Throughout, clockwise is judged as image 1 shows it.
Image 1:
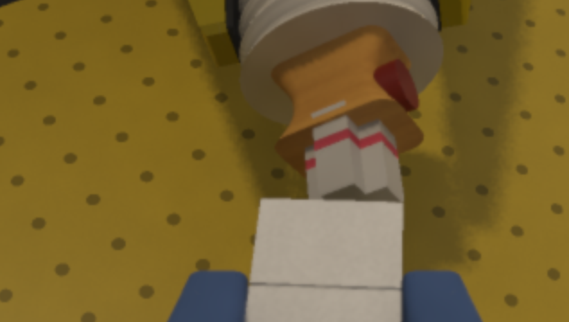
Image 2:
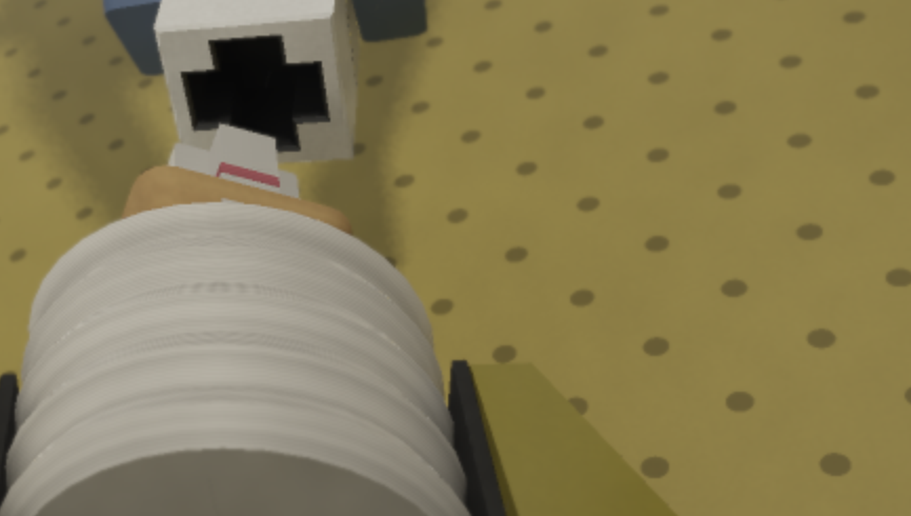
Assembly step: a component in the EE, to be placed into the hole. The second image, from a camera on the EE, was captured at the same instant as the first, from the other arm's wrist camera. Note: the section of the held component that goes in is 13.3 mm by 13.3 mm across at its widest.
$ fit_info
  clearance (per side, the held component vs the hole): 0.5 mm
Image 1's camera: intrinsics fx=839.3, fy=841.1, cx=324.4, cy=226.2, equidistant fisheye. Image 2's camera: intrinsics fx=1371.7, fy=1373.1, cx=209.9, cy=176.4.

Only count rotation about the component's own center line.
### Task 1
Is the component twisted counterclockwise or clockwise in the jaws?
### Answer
Counterclockwise
